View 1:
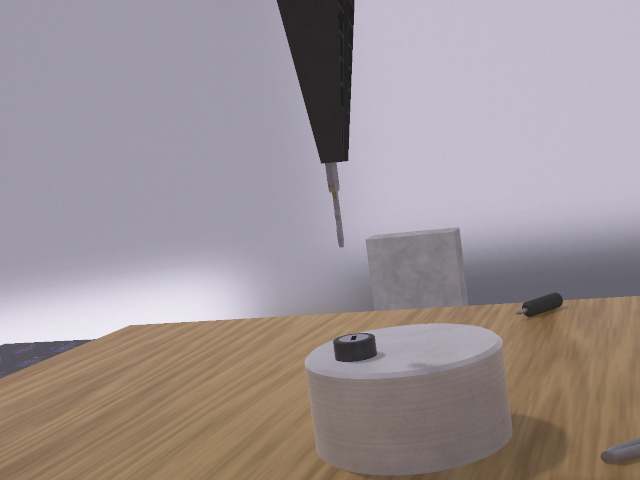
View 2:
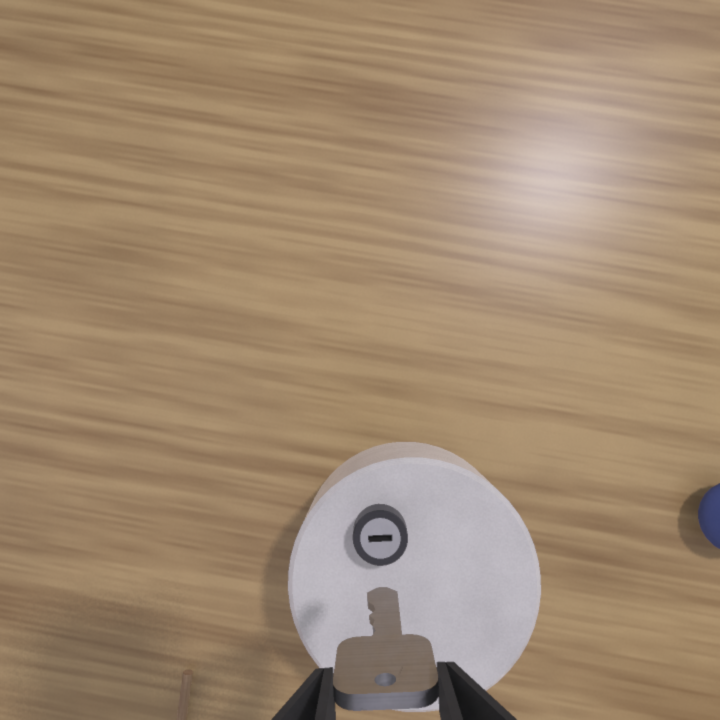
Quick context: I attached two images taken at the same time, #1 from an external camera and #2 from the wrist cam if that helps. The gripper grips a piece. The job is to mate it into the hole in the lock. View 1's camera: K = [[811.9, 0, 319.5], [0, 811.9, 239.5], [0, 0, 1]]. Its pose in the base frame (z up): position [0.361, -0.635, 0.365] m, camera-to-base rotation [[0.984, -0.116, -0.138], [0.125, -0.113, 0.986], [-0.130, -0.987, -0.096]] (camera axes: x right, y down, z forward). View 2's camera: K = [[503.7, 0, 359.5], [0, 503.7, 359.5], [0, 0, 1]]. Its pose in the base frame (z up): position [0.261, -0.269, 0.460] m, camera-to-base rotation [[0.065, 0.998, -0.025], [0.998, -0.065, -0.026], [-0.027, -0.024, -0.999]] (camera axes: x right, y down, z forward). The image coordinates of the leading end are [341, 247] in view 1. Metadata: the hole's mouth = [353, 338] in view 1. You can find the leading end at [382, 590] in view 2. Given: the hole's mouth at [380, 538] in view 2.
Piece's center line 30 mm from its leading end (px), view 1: [333, 181]
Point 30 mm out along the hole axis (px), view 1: [345, 273]
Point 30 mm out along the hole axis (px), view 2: [381, 572]
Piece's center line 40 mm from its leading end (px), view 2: [385, 684]
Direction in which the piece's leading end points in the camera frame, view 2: [0.03, 0.02, 1.00]
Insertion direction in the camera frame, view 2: [0.03, 0.02, 1.00]
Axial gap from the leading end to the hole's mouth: 42.4 mm
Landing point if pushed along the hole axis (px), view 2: [380, 538]
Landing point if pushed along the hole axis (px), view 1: [353, 338]

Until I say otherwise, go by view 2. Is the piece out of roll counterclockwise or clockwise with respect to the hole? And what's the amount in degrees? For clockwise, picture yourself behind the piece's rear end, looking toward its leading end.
0°
